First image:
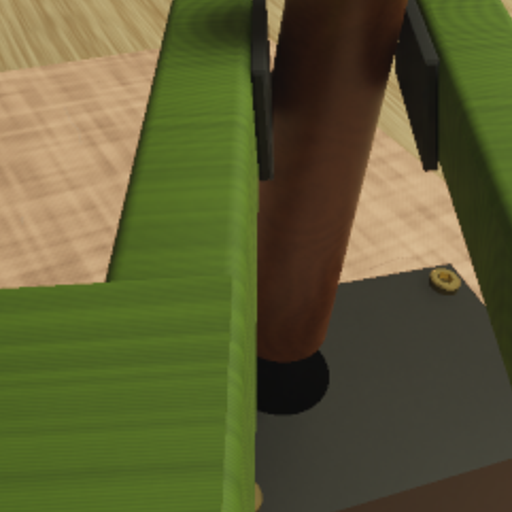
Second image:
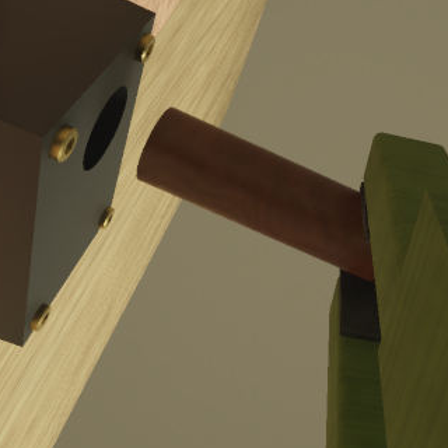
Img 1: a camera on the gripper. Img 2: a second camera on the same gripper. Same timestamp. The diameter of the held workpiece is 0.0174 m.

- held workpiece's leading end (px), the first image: (277, 320)
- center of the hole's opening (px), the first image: (275, 368)
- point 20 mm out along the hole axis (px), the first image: (294, 279)
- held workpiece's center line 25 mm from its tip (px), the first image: (301, 208)
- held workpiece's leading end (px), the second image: (156, 143)
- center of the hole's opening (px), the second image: (106, 128)
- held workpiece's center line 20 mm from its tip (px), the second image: (241, 181)
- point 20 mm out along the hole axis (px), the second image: (195, 166)
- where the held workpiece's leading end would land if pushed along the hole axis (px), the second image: (108, 123)
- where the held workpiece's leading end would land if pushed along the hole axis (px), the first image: (268, 366)
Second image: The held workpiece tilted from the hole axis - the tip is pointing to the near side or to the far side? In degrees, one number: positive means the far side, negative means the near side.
4
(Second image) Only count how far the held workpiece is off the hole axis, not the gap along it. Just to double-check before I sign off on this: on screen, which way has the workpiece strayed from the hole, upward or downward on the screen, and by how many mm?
Upward, 1.2 mm
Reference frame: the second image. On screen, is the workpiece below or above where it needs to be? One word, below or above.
above
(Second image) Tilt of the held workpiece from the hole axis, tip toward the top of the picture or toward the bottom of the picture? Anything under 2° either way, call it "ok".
ok
